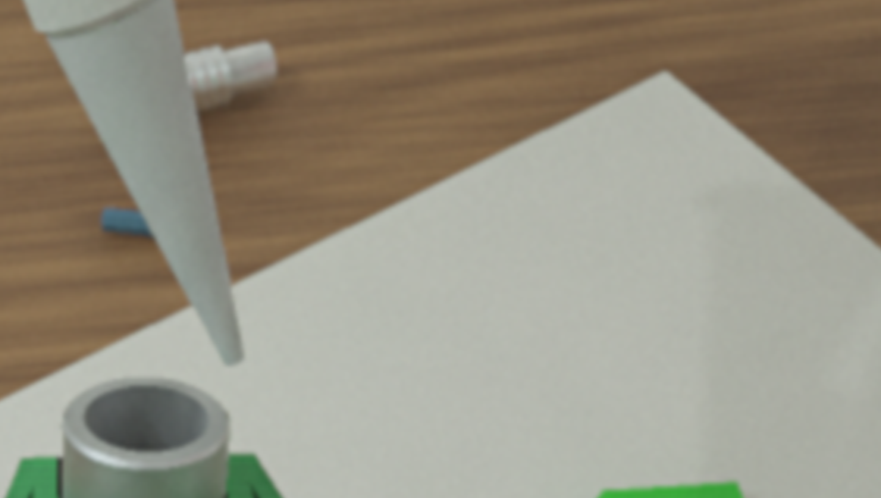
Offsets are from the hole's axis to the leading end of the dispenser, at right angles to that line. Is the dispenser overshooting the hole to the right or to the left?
right

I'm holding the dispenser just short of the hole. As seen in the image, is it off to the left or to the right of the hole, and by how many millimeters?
To the right, 8.6 mm

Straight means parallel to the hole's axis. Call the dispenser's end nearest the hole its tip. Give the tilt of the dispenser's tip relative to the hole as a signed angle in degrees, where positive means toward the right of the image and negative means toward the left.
+21.1°

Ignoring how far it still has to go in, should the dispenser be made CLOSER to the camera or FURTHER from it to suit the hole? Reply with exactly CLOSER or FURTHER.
CLOSER

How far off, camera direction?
4.5 mm too far from the camera.
